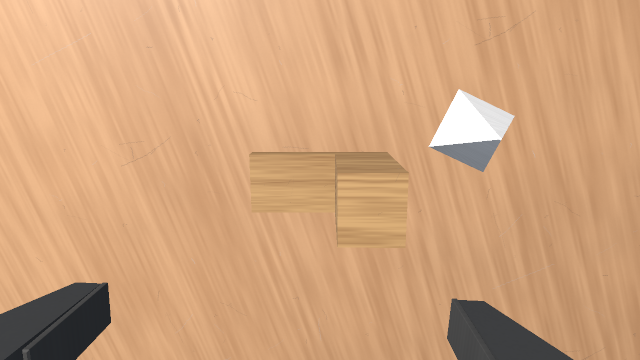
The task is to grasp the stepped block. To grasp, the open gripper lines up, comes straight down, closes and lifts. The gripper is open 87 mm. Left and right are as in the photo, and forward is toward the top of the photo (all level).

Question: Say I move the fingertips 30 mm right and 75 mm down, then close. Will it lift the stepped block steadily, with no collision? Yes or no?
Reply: No

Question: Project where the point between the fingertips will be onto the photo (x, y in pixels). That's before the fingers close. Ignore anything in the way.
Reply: (368, 219)

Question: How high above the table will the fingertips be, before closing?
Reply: 74 mm

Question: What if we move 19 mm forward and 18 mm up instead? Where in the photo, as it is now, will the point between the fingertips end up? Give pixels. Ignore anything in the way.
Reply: (266, 271)

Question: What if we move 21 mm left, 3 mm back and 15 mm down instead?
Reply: (215, 292)
